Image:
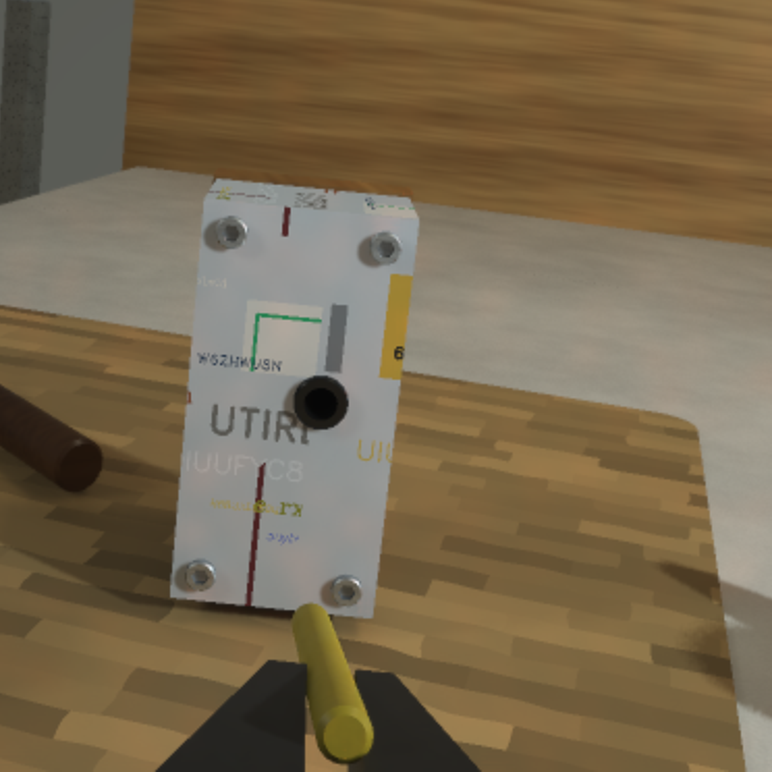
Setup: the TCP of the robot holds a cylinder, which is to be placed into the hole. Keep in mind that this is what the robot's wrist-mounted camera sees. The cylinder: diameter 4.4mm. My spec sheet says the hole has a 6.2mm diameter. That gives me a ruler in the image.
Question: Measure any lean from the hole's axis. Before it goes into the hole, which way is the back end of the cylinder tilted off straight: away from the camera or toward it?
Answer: The back end is tilted 17° toward the camera.
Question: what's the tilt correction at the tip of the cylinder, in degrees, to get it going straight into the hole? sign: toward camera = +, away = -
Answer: +17°
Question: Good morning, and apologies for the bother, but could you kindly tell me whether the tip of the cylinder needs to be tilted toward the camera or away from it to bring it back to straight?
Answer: Toward
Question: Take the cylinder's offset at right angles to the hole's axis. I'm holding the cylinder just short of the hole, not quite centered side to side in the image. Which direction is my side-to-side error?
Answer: Leftward.
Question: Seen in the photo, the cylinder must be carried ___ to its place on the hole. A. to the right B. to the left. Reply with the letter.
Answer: A
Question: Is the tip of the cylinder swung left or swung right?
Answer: It's swung left.
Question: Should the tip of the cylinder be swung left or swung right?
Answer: It should be swung right.
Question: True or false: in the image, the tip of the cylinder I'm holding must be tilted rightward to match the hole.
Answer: True
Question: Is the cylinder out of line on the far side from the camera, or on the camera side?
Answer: On the camera side, 1 mm.
